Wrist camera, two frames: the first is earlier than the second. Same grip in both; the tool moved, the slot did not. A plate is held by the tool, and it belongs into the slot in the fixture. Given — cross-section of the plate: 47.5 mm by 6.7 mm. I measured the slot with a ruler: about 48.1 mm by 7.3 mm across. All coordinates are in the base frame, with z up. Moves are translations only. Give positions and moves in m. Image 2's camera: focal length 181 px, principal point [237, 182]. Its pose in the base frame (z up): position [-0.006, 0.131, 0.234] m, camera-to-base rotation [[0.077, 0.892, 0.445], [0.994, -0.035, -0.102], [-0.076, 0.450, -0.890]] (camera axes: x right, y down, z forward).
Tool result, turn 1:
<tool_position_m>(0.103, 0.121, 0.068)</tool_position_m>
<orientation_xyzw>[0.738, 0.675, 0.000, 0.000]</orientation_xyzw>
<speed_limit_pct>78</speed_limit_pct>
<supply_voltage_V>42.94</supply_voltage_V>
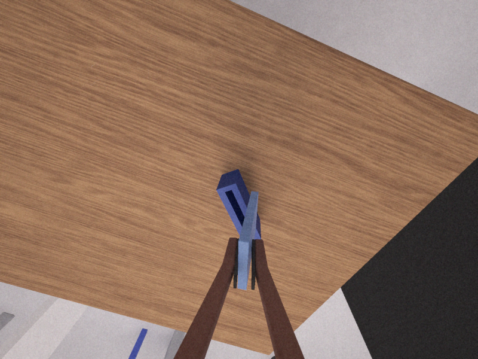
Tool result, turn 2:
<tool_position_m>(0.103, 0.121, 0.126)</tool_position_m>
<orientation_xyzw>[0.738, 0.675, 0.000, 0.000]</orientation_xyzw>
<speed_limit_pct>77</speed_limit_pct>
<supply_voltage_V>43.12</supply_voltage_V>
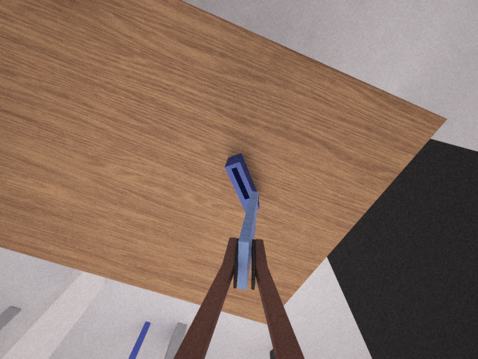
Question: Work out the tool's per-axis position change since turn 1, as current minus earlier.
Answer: (0.000, 0.000, 0.058)
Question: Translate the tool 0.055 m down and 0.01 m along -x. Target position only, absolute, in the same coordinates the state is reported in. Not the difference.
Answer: (0.093, 0.121, 0.071)
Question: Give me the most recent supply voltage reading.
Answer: 43.12 V
